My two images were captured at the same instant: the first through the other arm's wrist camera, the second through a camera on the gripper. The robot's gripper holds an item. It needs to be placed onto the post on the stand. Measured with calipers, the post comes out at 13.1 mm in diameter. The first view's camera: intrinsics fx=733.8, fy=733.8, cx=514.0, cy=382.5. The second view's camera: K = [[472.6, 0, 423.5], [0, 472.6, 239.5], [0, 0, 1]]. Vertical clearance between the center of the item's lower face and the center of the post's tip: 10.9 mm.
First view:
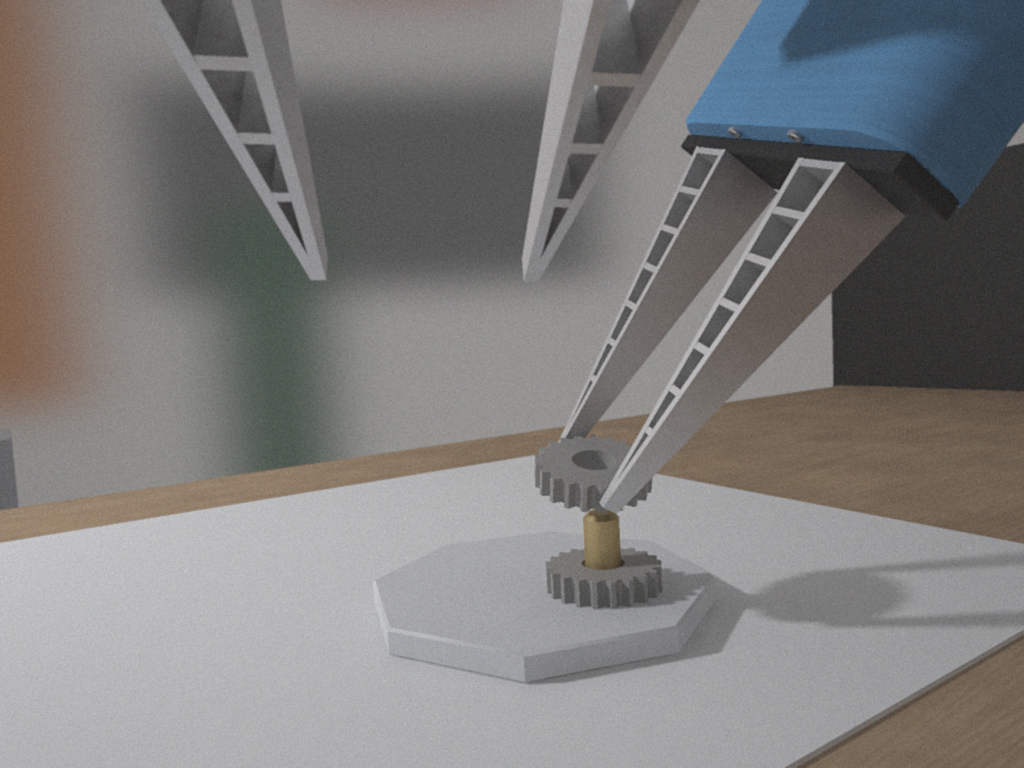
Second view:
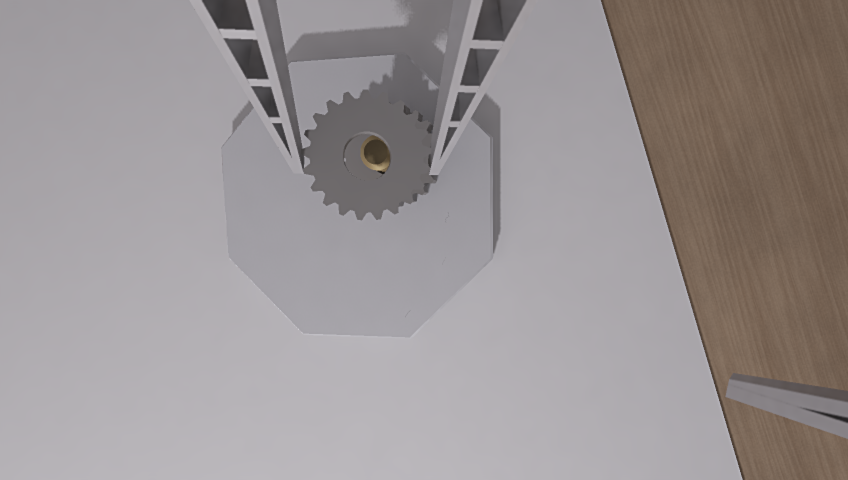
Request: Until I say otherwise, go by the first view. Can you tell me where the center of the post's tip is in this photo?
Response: (600, 511)
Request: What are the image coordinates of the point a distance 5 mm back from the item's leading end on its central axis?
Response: (593, 470)
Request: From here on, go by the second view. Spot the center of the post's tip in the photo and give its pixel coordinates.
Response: (375, 152)
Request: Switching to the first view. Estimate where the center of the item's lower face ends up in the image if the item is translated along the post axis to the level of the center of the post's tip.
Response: (593, 512)
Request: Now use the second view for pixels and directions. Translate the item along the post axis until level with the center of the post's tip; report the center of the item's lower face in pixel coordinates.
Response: (376, 159)
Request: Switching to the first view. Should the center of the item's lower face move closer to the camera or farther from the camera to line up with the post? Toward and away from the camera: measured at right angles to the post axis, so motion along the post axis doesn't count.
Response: Farther
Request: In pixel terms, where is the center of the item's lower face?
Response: (592, 482)
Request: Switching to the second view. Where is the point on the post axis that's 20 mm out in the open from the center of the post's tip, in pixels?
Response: (358, 147)
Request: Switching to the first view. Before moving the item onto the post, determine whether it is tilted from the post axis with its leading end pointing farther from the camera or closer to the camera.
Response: Farther
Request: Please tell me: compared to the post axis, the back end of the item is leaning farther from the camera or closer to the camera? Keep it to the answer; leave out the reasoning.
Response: Closer
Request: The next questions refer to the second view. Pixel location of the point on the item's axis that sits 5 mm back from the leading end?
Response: (367, 156)
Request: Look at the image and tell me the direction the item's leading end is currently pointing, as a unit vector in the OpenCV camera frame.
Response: [-0.12, -0.13, 0.99]
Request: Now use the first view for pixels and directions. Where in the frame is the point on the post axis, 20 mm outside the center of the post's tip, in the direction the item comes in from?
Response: (598, 457)
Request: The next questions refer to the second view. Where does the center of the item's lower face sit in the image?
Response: (367, 157)
